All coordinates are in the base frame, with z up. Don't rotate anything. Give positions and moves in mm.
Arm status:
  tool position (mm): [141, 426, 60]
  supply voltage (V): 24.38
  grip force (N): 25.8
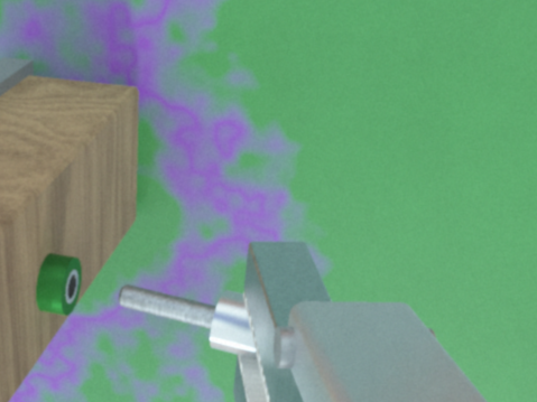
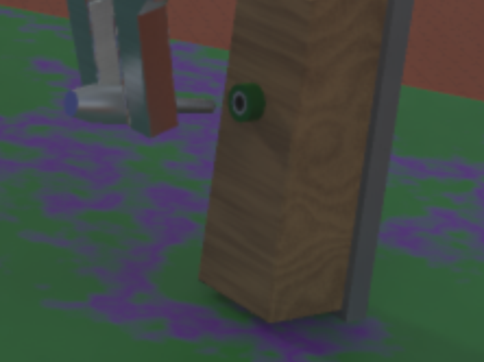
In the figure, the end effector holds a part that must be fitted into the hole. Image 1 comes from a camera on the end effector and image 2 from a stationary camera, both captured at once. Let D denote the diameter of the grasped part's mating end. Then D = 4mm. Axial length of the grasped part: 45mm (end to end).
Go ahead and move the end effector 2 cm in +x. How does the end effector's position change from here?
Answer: [20, 0, 0]
